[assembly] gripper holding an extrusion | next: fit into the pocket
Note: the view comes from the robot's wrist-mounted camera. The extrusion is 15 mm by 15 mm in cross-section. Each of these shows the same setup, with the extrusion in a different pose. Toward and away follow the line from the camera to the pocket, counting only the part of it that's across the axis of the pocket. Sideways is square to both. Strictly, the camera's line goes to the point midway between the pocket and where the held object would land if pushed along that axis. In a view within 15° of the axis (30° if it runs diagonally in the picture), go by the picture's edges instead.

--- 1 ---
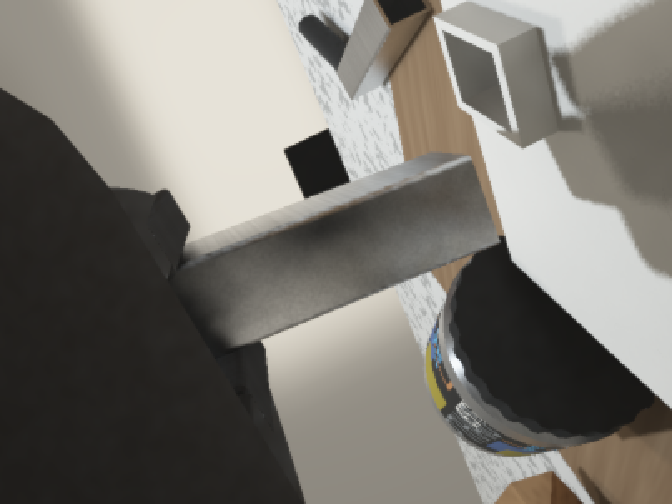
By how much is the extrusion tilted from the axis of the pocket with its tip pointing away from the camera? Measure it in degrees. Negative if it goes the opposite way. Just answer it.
6
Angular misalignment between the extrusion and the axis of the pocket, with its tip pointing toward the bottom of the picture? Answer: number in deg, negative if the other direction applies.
5
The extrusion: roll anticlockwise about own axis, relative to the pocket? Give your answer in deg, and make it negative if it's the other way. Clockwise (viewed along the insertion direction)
23

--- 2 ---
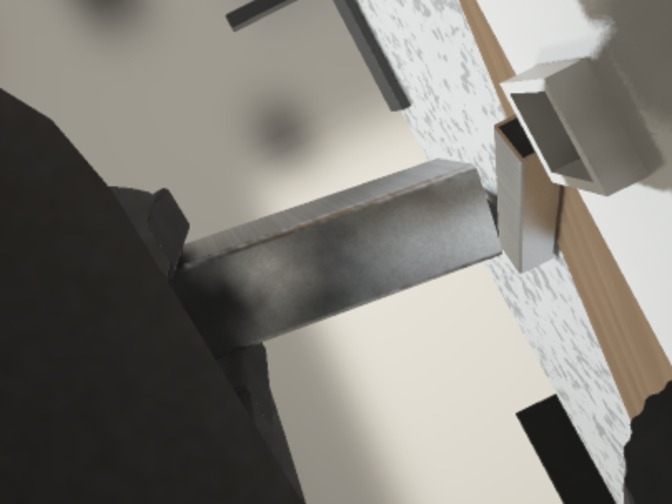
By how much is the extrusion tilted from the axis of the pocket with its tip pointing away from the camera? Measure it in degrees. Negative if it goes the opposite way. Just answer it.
12
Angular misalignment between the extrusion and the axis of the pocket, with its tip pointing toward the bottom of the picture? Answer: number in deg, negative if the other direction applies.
7
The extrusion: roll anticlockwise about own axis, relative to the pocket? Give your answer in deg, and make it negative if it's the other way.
-4

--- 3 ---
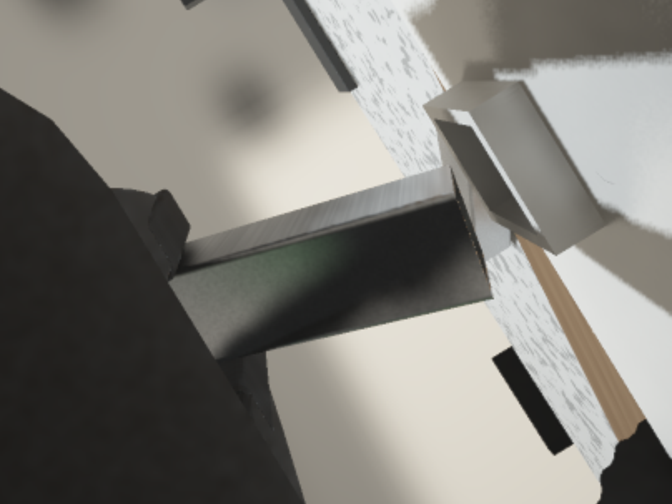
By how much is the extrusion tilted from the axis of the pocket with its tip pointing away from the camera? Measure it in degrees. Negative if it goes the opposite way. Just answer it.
-13
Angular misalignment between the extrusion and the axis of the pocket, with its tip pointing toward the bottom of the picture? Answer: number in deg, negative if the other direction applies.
16
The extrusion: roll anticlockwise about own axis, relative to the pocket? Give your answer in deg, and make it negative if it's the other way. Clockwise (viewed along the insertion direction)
0

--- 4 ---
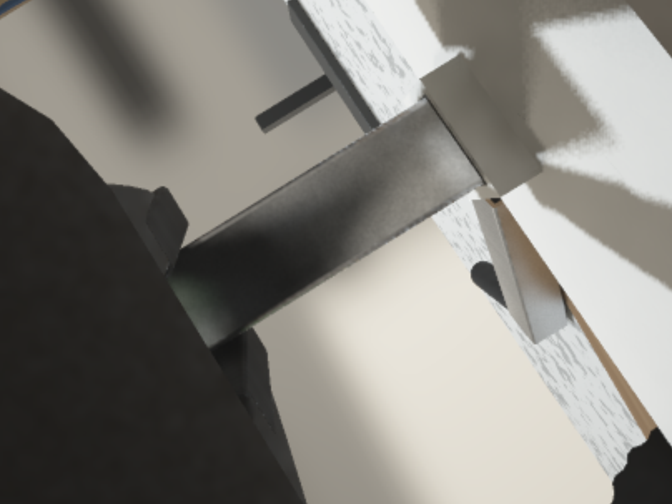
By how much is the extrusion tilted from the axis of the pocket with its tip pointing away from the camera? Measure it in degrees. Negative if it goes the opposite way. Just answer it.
0
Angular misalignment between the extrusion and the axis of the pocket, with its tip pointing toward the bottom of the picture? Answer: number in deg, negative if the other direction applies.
0
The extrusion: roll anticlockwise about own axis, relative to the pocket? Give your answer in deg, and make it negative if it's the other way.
0

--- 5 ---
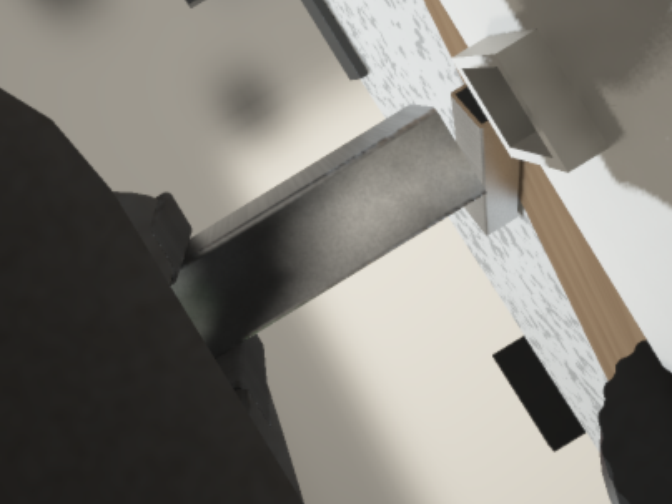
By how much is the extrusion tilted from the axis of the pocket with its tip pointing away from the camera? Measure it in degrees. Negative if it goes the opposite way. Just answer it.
0
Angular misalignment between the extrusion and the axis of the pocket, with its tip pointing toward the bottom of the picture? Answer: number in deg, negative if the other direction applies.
0
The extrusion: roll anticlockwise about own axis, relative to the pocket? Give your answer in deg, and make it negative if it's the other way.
0

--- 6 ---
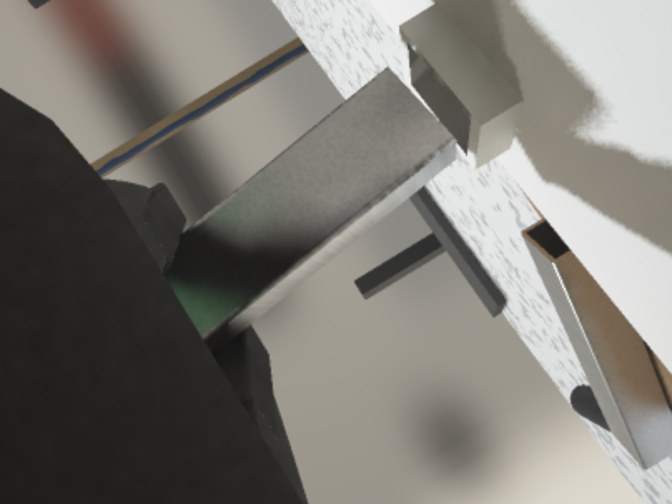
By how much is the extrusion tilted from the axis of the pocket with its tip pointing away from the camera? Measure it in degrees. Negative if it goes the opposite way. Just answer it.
-4
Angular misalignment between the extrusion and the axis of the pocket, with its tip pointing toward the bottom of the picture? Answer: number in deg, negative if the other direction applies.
-7
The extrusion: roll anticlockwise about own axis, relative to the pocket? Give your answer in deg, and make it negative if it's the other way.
-5

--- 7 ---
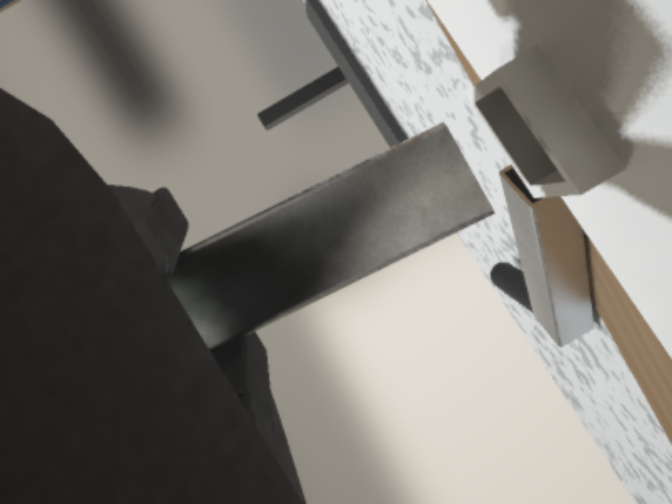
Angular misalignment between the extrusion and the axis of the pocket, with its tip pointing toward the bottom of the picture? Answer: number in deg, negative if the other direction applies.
4
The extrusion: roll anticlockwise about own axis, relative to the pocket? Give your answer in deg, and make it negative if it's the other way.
-1

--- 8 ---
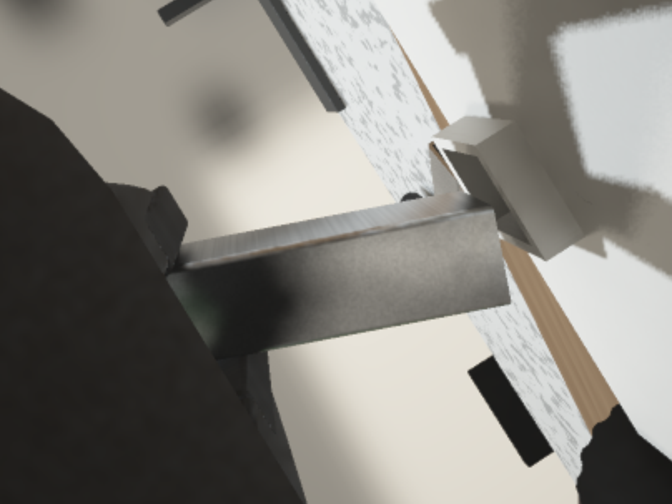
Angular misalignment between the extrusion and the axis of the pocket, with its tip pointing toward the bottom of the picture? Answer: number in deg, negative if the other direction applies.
20
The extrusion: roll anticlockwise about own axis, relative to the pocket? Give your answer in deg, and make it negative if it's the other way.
0
